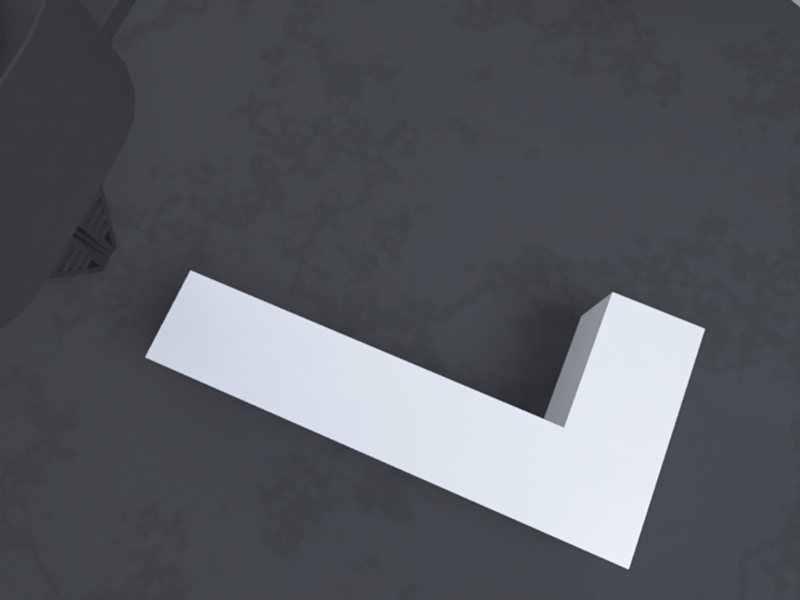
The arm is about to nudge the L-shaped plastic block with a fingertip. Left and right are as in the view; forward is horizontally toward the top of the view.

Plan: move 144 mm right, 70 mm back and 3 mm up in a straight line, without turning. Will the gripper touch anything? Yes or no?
Yes
